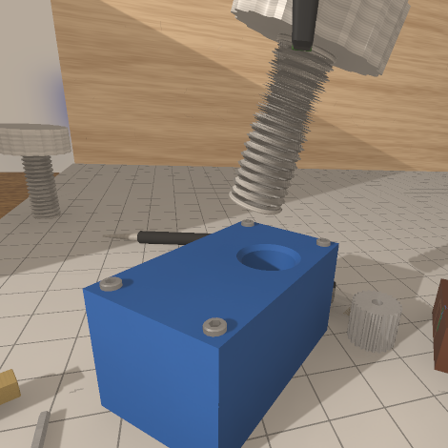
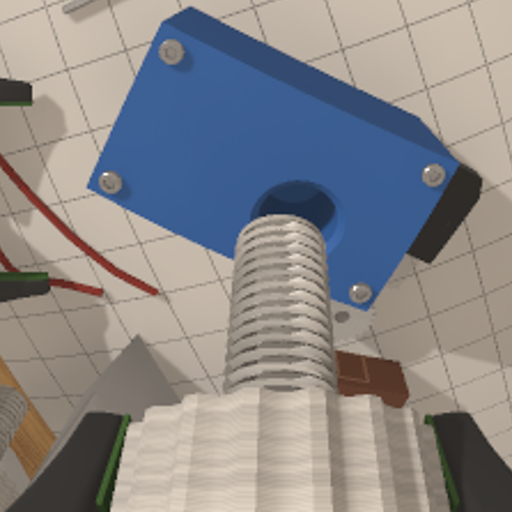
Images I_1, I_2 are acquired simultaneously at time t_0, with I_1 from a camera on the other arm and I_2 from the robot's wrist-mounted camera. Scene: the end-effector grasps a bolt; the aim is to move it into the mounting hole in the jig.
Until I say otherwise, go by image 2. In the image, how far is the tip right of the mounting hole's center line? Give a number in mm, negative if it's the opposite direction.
-4.4
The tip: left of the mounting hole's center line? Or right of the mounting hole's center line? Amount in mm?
Left, 4.4 mm
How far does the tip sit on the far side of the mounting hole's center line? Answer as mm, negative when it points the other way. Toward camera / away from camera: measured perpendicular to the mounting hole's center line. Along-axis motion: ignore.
-6.1
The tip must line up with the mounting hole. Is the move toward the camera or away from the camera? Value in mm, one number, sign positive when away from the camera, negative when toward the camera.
6.1
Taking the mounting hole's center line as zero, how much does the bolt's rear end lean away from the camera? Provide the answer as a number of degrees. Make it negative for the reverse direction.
15.6
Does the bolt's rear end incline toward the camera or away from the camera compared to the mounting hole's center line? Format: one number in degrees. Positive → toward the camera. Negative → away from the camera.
-15.6
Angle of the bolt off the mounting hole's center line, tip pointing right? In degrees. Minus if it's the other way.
0.9
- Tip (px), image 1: (254, 203)
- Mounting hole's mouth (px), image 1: (269, 256)
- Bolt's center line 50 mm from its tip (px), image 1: (305, 54)
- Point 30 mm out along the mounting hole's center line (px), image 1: (273, 180)
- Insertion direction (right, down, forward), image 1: [-0.08, 0.93, 0.37]
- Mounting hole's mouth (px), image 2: (297, 223)
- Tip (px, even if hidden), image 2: (280, 244)
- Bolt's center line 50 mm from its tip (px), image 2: (280, 445)
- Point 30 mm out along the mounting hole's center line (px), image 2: (302, 284)
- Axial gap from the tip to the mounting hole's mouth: 22.1 mm
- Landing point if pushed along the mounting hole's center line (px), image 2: (280, 203)
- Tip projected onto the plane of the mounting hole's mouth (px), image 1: (252, 260)
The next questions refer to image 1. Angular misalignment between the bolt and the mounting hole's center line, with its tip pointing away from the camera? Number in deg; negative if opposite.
1.4
